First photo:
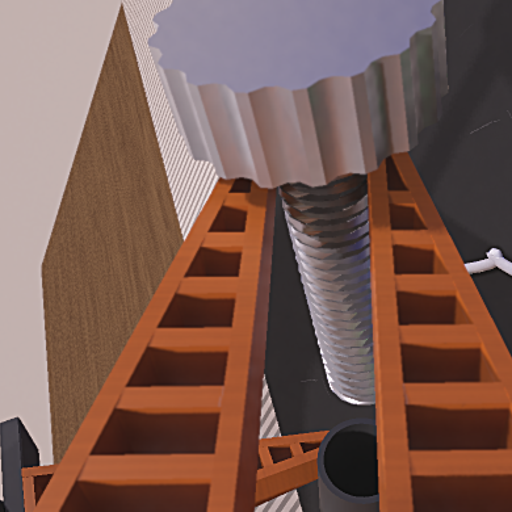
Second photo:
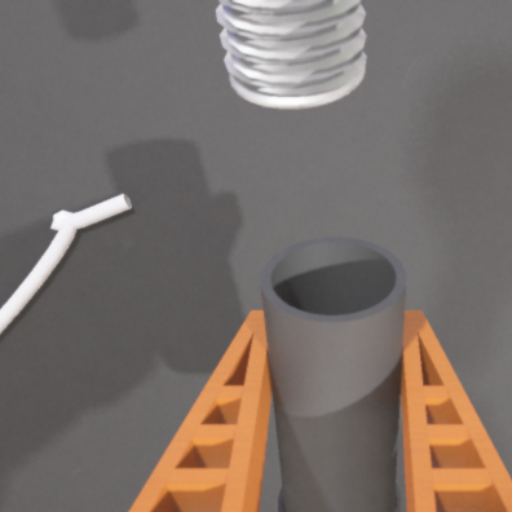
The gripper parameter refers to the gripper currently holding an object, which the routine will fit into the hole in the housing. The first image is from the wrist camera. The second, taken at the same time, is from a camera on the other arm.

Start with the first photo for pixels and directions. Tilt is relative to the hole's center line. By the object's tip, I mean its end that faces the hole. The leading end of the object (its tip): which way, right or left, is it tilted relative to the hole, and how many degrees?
Right, 7.2°
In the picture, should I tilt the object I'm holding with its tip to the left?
Yes
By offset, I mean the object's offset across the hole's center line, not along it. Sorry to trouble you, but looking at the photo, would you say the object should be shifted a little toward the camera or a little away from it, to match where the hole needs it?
toward
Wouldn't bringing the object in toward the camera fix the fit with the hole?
Yes
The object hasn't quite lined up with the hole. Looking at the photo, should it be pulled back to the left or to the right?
It should be pulled back to the left.
